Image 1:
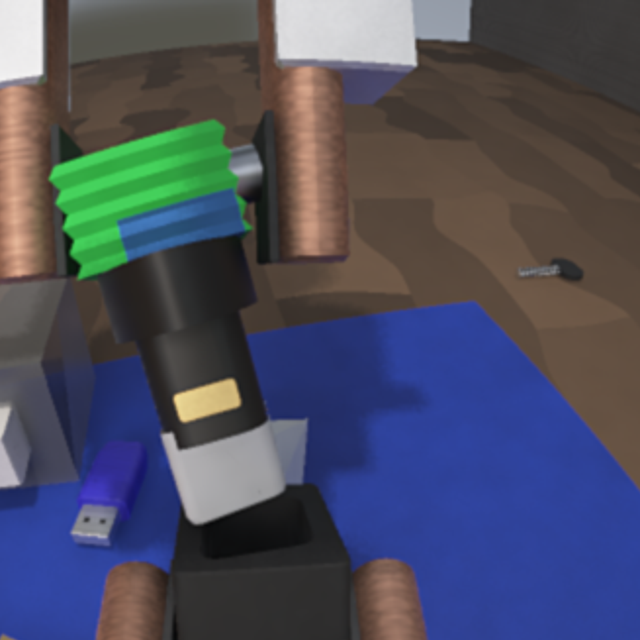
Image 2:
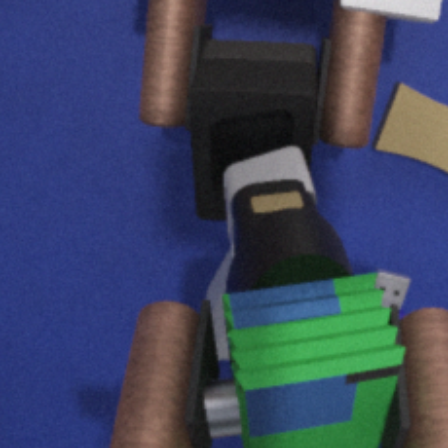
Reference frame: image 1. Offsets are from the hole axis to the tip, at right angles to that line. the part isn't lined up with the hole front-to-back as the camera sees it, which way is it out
back, away from the camera
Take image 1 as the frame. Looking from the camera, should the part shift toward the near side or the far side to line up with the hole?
Near side
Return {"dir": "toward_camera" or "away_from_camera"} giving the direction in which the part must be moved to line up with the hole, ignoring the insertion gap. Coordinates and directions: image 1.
{"dir": "toward_camera"}
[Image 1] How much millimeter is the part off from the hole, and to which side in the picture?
3.3 mm to the left
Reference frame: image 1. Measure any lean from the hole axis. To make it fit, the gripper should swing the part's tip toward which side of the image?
Left
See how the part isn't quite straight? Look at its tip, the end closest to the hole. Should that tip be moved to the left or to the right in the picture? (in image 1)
Left
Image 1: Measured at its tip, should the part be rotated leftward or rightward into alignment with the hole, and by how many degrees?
Leftward, 13°
